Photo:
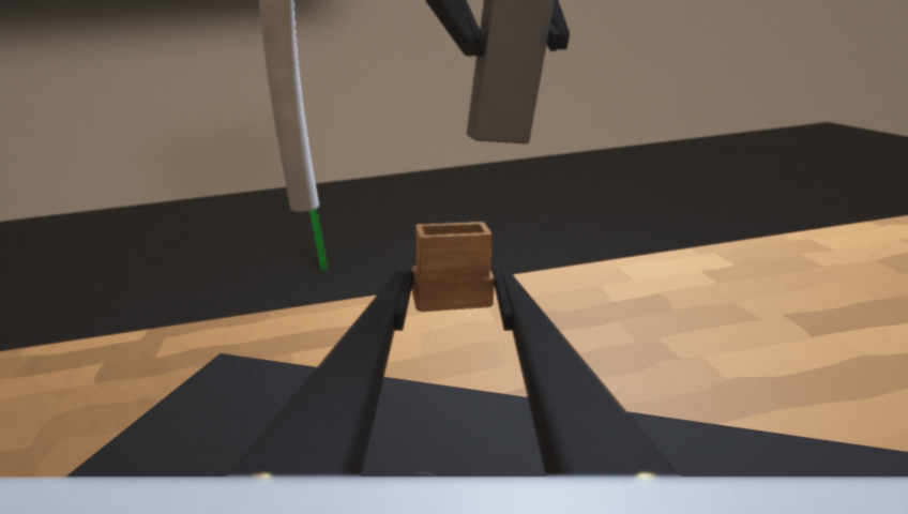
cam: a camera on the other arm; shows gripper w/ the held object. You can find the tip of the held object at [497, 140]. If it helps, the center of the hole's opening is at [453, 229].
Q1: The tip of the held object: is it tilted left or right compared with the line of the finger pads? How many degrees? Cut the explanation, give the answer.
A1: Left, 10 degrees

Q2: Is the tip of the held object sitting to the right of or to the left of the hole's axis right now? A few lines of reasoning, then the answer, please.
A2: Tip at [497, 140], hole at [453, 229]
Gap along the axis ≈ 26.7 mm
Pushed straight in, it lands at [493, 226]
Its miss has a component of 40.3 px right
Scale that way ≈ 3.25 px/mm
Offset = 40.3 / 3.25 = 12.4 mm
Final answer: Right

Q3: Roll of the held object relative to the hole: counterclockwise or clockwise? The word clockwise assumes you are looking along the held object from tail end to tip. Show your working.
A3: Across its tip, its midline runs from [471, 138] to [522, 141]
Matched to the hole, that would run from [470, 137] to [524, 142]
So it's rolled about 8° counterclockwise
Final answer: Counterclockwise

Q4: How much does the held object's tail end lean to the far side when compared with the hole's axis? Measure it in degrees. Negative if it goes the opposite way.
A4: -1

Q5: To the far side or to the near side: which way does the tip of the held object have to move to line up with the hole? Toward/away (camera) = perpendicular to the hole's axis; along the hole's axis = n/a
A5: Near side

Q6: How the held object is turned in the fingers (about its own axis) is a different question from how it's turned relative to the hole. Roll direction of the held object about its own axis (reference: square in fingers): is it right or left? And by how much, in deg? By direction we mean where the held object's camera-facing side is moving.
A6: Right, 8 degrees

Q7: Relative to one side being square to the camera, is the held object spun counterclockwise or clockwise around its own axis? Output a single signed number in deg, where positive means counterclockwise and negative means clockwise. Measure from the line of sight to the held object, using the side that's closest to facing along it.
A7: +23
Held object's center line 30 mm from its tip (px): [514, 29]
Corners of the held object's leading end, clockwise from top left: [467, 136], [518, 139], [527, 144], [474, 140]
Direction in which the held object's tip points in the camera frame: [-0.12, 0.91, 0.39]
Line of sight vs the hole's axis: 71 degrees
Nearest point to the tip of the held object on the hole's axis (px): [454, 141]
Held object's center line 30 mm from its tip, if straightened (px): [502, 28]
